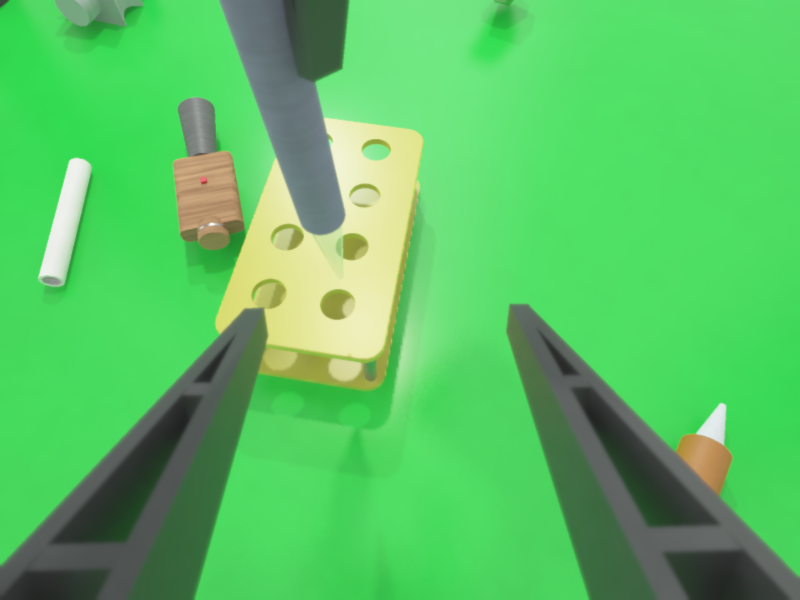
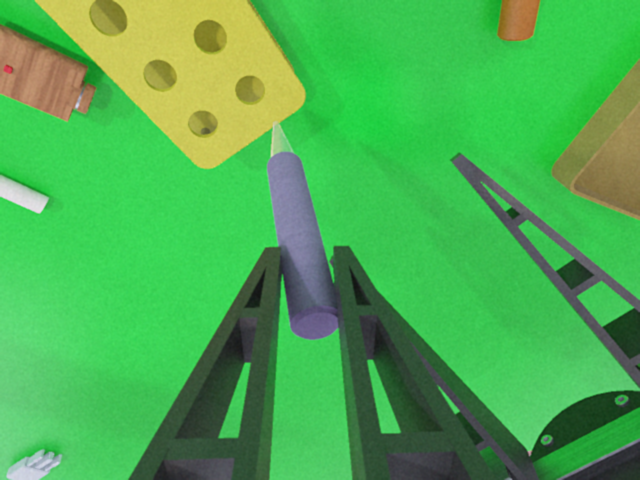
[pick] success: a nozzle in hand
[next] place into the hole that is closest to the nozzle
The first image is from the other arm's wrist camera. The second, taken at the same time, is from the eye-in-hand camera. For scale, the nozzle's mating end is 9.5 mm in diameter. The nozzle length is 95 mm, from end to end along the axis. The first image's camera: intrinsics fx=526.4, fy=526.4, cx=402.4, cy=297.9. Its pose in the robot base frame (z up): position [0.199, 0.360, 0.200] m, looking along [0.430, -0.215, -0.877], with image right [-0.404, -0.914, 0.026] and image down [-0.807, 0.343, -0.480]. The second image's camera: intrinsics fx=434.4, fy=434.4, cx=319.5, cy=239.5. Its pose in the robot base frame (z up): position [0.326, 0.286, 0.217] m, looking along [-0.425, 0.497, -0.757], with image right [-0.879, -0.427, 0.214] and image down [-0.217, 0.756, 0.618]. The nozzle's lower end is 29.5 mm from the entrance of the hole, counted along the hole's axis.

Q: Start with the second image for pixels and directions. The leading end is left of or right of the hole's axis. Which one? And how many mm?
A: right, 6.1 mm
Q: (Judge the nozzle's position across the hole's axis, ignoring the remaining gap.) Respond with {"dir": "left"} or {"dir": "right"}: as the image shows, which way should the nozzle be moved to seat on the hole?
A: {"dir": "left"}
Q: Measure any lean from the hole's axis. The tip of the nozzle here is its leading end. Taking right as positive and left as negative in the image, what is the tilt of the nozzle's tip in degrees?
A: 3°
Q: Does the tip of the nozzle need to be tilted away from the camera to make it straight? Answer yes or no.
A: yes
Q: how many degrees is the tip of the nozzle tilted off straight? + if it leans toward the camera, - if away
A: +3°
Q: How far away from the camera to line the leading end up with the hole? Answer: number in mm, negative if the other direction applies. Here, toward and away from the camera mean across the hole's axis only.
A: -3.6
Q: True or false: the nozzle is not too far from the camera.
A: False
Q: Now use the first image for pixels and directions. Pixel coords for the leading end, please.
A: [340, 276]
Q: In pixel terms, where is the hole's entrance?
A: [337, 304]
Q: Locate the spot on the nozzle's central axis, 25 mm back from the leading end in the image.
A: [326, 228]
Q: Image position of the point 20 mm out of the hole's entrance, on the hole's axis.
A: [332, 275]
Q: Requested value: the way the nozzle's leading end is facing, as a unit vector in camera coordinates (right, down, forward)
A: [0.04, 0.47, 0.88]
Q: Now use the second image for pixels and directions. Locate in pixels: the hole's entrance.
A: [250, 90]
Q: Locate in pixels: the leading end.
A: [275, 123]
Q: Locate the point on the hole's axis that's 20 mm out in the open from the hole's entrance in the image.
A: [254, 108]
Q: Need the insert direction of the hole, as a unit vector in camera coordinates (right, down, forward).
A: [-0.21, -0.62, 0.76]
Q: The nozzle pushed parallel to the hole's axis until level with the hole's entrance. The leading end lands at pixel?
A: [266, 94]
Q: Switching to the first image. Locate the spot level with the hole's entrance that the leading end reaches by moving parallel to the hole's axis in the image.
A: [346, 319]
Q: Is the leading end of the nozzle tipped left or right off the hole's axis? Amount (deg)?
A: right, 4°
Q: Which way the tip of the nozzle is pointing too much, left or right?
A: It points too much to the right.
